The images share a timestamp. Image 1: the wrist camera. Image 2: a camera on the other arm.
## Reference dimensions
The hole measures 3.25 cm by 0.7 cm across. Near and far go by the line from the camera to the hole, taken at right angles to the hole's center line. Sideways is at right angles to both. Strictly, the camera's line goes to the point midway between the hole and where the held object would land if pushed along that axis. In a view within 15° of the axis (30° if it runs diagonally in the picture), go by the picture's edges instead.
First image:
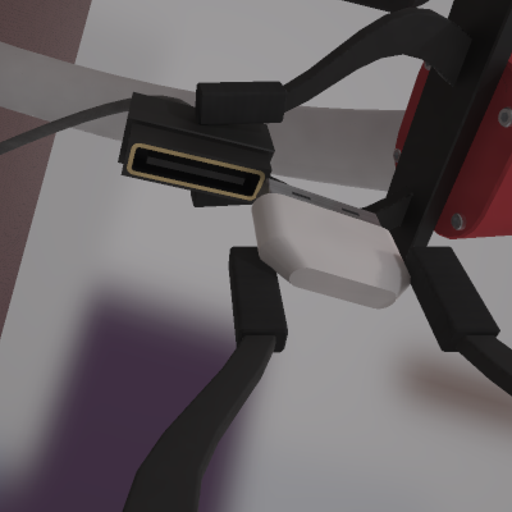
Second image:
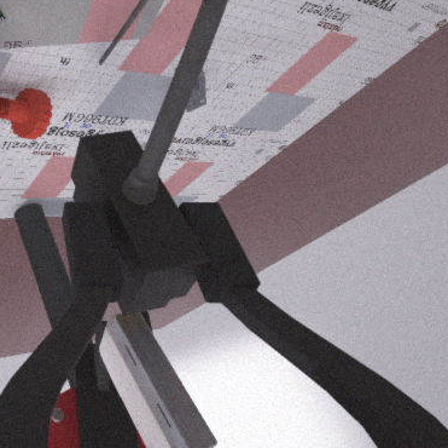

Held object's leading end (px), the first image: (316, 205)
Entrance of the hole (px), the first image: (196, 172)
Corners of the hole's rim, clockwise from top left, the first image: (136, 146), (261, 175), (252, 197), (130, 170)
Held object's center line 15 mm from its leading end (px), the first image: (330, 246)
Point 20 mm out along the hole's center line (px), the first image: (198, 220)
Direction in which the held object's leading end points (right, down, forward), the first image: [-0.01, -0.64, 0.77]
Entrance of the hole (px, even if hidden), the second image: (114, 247)
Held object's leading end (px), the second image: (161, 374)
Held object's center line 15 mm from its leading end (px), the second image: (148, 394)
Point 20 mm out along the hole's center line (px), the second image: (99, 283)
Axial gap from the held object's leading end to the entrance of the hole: 3.9 mm
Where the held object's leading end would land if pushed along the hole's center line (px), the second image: (167, 368)
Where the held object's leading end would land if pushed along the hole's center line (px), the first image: (313, 196)

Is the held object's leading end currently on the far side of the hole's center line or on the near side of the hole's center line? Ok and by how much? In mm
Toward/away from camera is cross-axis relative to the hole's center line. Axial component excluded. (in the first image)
Far side, 15.0 mm

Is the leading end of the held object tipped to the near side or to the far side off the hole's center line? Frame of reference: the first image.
Near side

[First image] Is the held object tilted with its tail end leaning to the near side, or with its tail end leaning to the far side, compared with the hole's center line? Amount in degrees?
Far side, 5 degrees

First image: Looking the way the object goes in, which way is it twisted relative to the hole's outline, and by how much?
Clockwise, 7°

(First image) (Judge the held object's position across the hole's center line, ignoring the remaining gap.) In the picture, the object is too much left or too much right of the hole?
Too much right

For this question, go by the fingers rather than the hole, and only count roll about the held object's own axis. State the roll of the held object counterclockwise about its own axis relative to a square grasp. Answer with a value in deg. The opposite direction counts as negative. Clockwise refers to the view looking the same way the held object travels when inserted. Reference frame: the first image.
-21
